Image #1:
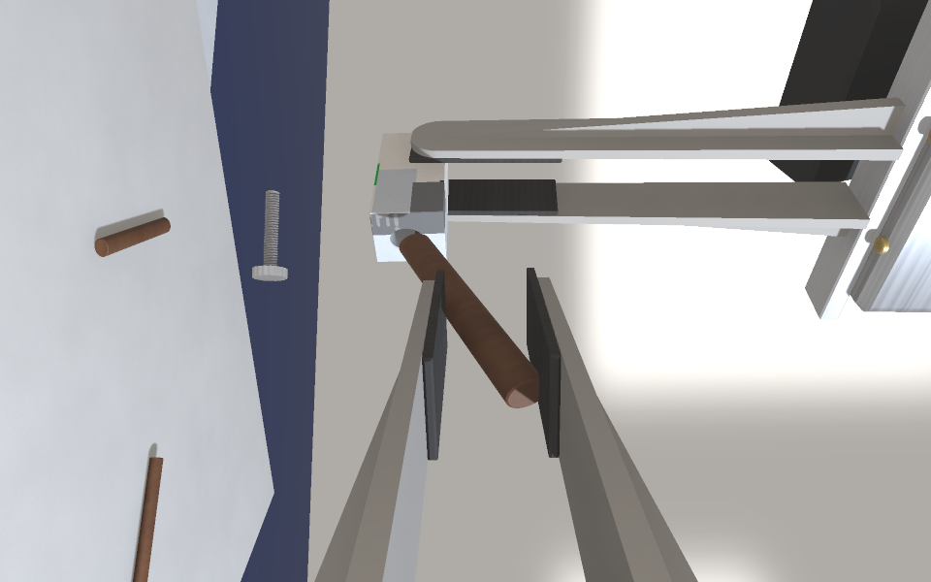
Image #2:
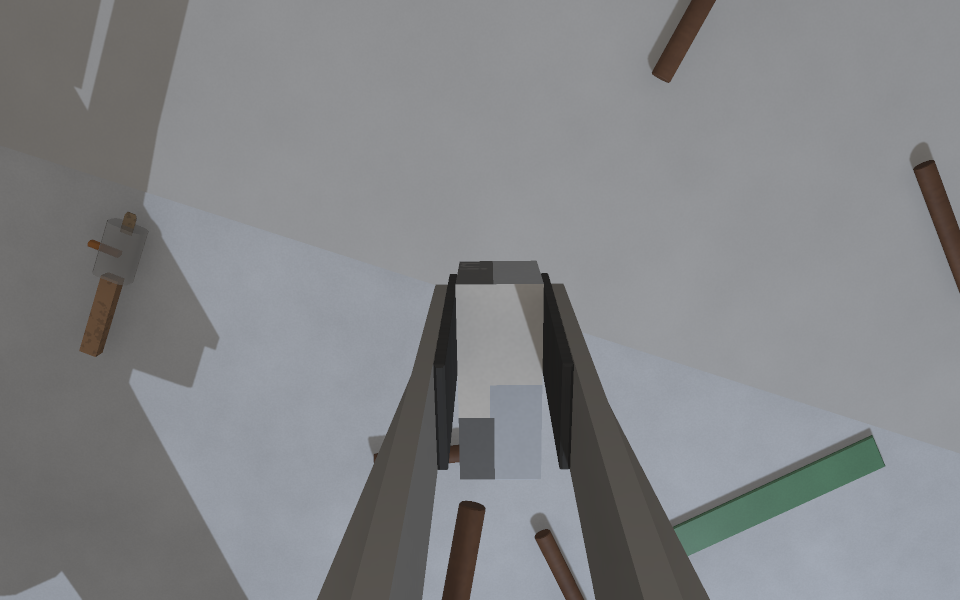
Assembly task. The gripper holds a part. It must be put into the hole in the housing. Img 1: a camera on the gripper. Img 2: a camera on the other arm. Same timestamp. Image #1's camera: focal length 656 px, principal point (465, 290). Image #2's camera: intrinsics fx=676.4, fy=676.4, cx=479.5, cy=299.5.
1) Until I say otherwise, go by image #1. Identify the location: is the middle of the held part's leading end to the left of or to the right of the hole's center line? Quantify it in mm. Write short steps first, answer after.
Tip at (414, 244), hole at (406, 239)
Gap along the axis ≈ 9.7 mm
Pushed straight in, it lands at (416, 219)
Its miss has a component of 8.0 px to the right
Scale that way ≈ 4.07 px/mm
Offset = 8.0 / 4.07 = 2.0 mm
Answer: 2.0 mm right
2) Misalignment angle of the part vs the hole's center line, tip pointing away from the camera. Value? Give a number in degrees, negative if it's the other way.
+15
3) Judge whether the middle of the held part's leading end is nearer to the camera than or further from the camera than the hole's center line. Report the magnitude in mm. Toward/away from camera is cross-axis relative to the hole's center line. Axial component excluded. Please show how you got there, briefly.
Image #1: tip at (414, 244), hole at (406, 239)
Image #2: tip at (472, 504), hole at (502, 454)
Let g be the gap along the axis, d the offset away from image #1's camera, and s the offset to the right in image #1
s ≈ 2.0 mm
In image #1 it looks 0.9 mm out along the axis: 0.62 g + 0.78 d - 0.01 s = 0.9
In image #2 it looks 10.0 mm out along the axis: 0.87 g - 0.09 d + 0.48 s = 10.0
Solving: g = 9.7 mm, d = -6.5 mm
Answer: 6.5 mm nearer
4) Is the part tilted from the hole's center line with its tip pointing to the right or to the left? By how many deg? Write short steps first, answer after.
Tip at (414, 244)
50 mm back along its center line: (504, 364)
If it were straight, that would be at (399, 421)
The difference has a component of 97.5 px to the right
At about 5.73 px/mm, that's 97.5 / 5.73 = 17.0 mm
Its rear end leans asin(17.0 / 50) = 20° that way, so its tip points to the left
Answer: 20° left
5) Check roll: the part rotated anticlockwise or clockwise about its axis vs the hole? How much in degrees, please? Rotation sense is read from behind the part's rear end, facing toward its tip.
0°
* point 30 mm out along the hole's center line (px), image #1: (397, 325)
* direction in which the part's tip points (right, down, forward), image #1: [-0.37, -0.47, 0.80]
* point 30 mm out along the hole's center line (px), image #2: (502, 578)
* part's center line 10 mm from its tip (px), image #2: (463, 554)
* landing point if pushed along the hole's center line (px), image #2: (471, 462)
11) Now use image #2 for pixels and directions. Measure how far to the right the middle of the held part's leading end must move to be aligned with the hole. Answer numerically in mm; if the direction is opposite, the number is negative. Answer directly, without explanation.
+6.1
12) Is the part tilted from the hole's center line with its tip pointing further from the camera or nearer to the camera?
further
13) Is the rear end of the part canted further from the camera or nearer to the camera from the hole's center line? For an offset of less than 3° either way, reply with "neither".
nearer
